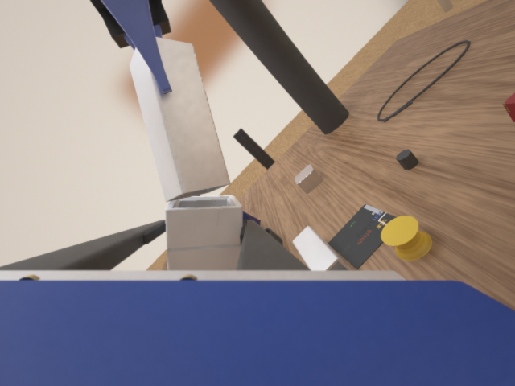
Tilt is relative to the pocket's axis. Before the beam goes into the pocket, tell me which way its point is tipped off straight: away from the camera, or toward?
Toward
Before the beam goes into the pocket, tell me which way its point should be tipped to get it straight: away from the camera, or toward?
Away
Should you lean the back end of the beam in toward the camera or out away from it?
toward
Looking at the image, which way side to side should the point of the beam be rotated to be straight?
Left
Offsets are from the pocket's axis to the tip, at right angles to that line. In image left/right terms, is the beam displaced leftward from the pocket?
Yes
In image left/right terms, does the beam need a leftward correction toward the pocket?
No
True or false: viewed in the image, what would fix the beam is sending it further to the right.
True
